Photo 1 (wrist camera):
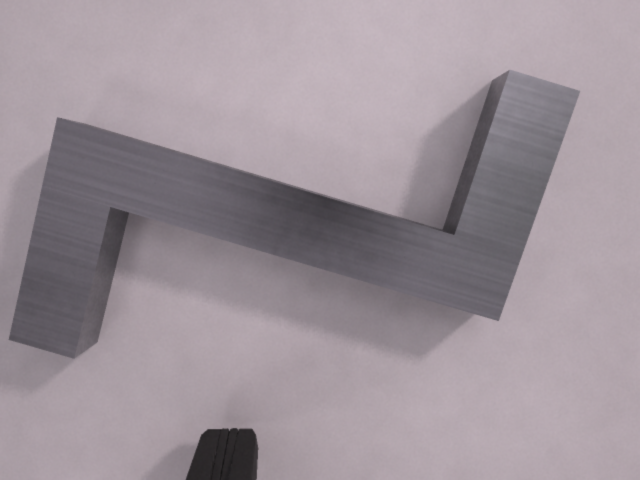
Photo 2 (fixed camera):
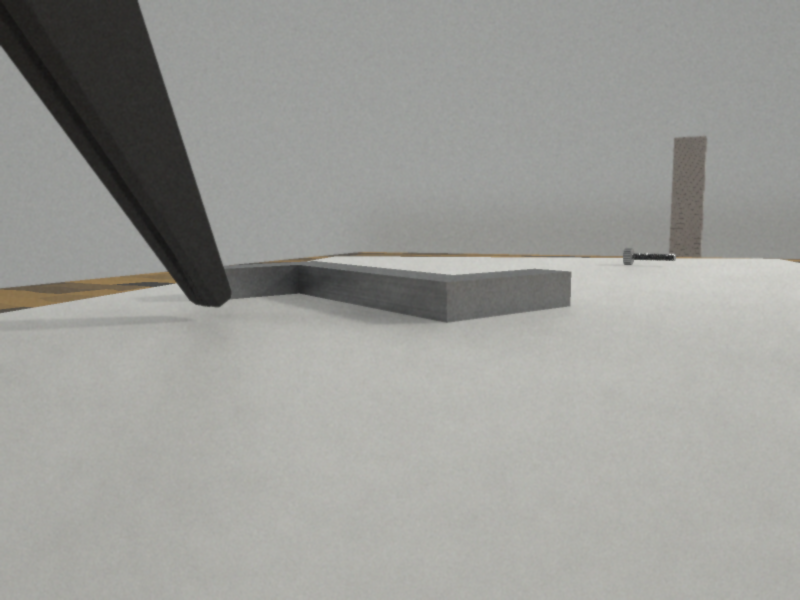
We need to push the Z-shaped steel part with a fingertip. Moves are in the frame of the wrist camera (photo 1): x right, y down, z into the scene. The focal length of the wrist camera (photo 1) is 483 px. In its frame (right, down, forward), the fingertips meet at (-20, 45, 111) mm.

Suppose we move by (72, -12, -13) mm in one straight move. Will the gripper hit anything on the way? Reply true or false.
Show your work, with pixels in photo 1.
Path of the gripper's tip: (231, 434) to (575, 401)
Height above the table: 4 mm to 15 mm
Nothing is in the way.
Answer: false
